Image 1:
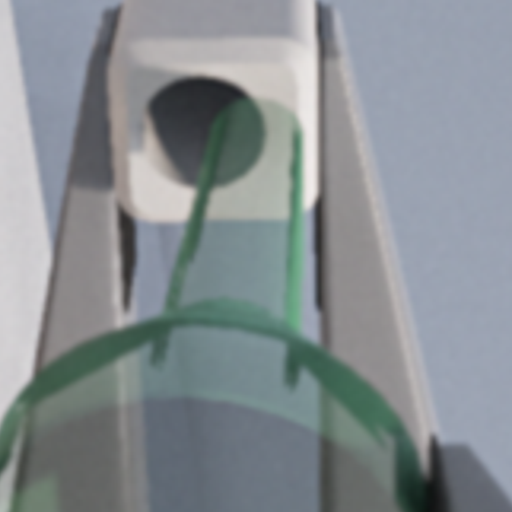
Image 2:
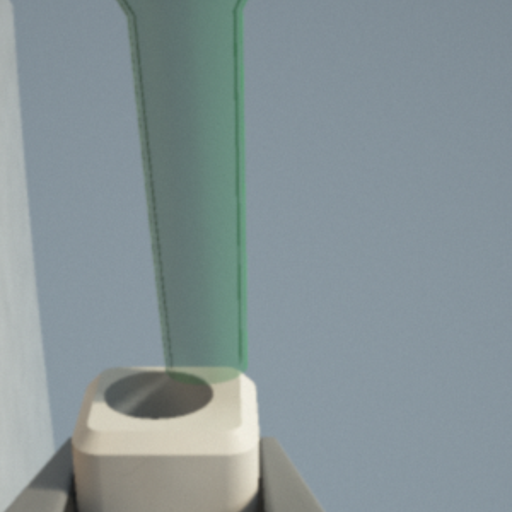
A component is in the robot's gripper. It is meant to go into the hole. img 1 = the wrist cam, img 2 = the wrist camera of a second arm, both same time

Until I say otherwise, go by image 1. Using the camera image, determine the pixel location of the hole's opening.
(202, 133)
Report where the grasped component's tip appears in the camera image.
(257, 140)
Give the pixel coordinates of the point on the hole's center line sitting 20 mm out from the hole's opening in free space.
(195, 211)
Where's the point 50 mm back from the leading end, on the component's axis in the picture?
(224, 369)
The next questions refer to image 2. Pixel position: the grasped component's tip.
(206, 367)
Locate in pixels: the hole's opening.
(158, 393)
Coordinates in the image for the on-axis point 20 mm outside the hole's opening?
(154, 258)
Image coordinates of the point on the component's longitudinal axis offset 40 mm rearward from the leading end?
(188, 80)
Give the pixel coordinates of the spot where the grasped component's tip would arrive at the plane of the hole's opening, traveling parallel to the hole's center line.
(206, 391)
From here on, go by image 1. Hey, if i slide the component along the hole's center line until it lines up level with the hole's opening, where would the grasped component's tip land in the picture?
(258, 127)
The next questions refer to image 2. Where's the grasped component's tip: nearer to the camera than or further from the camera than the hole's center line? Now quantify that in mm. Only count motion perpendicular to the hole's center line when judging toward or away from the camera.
further, 0.5 mm
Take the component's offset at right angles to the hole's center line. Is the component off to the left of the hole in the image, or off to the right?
It's off to the right.
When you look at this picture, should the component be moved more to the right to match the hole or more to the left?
left
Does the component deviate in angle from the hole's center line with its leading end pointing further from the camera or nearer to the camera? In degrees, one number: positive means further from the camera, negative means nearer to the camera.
-1
